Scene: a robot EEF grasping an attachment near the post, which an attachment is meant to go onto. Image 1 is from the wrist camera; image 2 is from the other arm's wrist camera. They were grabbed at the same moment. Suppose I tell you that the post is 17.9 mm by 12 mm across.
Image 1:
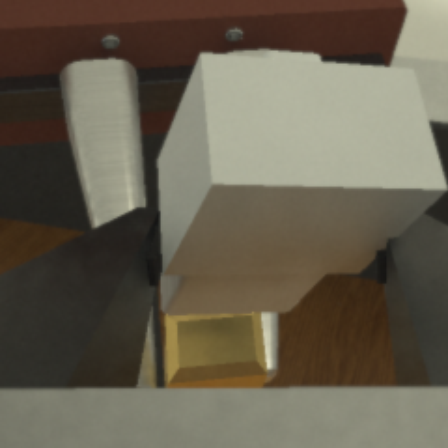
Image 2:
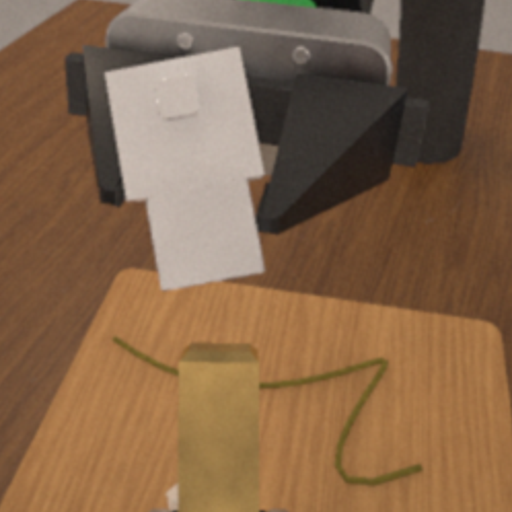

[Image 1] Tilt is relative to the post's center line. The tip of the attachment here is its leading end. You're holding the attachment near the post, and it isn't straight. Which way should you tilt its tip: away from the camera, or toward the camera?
away
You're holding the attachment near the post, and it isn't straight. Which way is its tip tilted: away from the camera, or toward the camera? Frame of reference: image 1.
toward
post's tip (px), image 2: (219, 346)
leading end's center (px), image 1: (224, 265)
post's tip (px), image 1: (216, 340)
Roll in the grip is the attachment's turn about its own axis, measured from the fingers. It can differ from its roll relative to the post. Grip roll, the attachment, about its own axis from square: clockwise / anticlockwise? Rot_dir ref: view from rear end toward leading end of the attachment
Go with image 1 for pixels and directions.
anticlockwise
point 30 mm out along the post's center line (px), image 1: (227, 281)
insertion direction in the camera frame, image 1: [-0.10, 0.61, 0.78]
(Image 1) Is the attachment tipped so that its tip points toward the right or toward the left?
Its tip points toward the left.
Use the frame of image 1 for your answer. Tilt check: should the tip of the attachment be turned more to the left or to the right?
right
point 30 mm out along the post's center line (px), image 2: (220, 216)
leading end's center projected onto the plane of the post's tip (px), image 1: (218, 299)
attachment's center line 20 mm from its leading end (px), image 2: (198, 189)
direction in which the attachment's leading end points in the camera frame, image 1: [-0.29, 0.60, 0.75]
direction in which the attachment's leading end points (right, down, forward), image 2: [0.18, 0.98, -0.11]
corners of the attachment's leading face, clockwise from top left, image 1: (157, 219), (279, 220), (292, 312), (161, 316)
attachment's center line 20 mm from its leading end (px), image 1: (257, 216)
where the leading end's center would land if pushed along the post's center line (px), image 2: (214, 354)
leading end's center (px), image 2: (214, 277)
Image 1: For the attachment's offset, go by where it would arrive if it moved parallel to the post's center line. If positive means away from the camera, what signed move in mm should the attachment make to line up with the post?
-7.5 mm
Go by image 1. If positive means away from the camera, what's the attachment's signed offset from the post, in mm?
+7.5 mm
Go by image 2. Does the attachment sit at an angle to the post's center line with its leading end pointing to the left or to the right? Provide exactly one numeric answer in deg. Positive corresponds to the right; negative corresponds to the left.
11
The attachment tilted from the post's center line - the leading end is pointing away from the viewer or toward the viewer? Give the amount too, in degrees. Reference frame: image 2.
toward, 1 degree
